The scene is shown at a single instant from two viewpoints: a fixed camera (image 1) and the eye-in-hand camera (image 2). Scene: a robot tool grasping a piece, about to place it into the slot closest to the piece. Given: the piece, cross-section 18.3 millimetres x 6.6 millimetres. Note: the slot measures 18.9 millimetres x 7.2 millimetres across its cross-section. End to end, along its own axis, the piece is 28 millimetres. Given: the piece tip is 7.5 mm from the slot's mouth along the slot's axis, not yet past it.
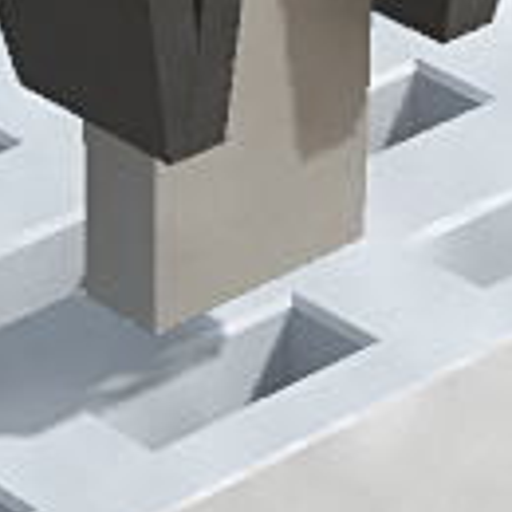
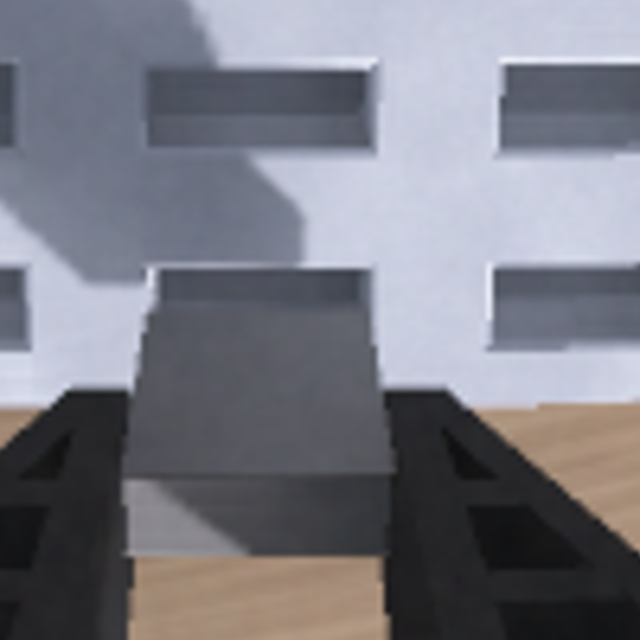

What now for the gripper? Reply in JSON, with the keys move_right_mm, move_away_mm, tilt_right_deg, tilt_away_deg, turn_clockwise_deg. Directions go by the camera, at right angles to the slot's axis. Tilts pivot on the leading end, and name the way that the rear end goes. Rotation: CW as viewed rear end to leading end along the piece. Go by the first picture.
{"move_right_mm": 0.0, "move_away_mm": 0.0, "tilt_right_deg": 0, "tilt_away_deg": 0, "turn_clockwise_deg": 0}
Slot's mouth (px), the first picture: [225, 369]
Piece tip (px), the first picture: [226, 270]
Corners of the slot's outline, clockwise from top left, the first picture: [79, 399], [291, 298], [367, 339], [154, 444]
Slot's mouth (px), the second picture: [258, 310]
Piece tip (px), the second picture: [258, 346]
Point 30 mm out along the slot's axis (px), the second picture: [257, 476]
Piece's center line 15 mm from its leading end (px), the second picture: [258, 428]
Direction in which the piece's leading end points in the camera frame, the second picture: [0.00, -0.18, 0.98]
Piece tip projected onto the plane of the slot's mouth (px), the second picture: [258, 310]
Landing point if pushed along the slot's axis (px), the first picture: [225, 369]
